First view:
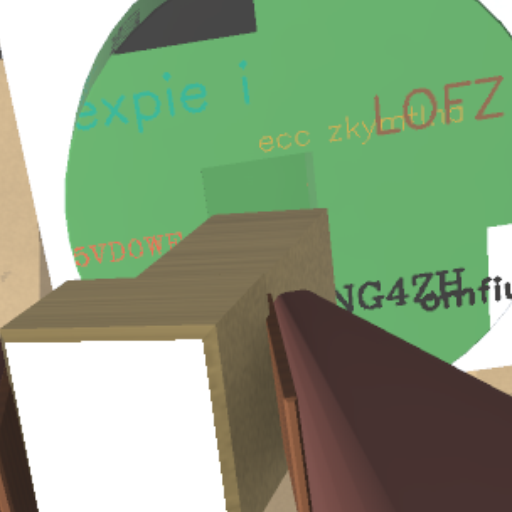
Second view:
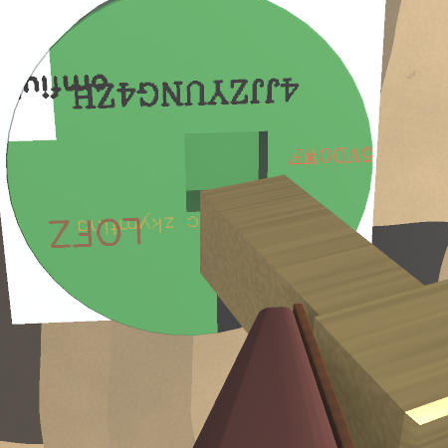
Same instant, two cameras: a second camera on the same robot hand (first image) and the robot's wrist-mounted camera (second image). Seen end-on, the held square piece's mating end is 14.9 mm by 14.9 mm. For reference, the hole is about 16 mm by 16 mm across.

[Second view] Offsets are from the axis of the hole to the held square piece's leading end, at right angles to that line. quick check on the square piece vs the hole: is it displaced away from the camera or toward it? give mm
away from the camera, 1 mm
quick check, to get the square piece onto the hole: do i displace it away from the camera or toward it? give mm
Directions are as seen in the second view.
toward the camera, 1 mm
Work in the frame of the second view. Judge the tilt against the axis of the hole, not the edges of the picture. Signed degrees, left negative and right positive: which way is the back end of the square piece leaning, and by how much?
+17.5°
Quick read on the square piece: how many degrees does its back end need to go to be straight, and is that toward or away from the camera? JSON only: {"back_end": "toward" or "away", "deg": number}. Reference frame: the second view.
{"back_end": "toward", "deg": 12.8}
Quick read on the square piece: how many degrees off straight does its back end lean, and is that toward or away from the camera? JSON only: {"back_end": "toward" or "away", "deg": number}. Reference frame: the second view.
{"back_end": "away", "deg": 12.8}
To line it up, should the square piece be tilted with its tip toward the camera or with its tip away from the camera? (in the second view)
Tilt it 12.8° with its tip away from the camera.
